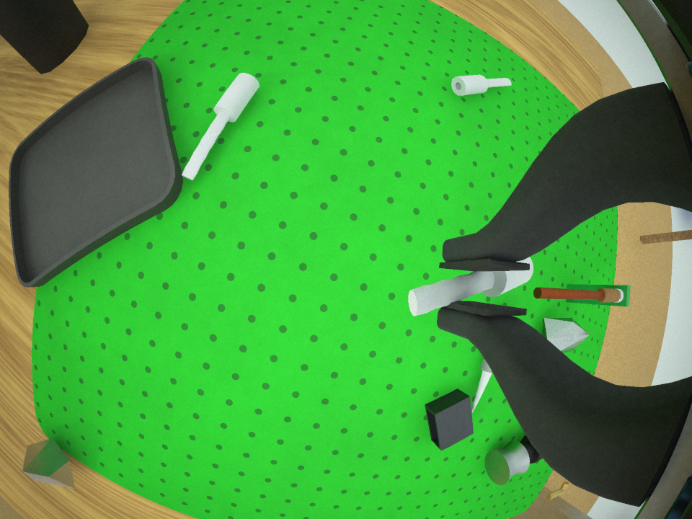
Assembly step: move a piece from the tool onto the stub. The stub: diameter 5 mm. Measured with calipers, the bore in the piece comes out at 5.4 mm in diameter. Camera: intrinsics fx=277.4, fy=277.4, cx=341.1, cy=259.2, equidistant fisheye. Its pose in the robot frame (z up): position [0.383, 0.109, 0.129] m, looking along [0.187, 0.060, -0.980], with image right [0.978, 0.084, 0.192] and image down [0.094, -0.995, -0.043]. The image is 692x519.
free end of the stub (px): (537, 292)
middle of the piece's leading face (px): (519, 267)
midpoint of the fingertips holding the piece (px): (456, 285)
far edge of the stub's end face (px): (533, 292)
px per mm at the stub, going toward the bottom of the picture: 2.3
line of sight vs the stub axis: 38.3 degrees
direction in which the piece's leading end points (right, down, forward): [0.88, -0.13, 0.45]
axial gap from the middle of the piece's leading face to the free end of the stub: 0.014 m
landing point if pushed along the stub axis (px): (538, 269)
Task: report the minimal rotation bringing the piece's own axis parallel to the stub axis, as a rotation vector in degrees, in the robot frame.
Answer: [0, -16, -14]
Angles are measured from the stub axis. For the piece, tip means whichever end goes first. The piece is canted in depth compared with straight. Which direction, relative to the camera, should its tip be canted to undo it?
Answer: Toward the camera
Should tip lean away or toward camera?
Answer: toward
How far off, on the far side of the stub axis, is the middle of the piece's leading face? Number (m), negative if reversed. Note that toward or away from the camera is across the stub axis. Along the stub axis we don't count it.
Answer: 0.001
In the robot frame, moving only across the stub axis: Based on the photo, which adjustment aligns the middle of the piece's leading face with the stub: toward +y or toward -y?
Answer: -y
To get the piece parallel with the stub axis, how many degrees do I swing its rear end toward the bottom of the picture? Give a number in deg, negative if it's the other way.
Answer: -12.7
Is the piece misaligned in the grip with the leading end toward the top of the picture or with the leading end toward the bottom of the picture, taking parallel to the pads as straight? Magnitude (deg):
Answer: up, 13.5 degrees
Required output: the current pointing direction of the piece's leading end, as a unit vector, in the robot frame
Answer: [0.93, 0.23, -0.27]
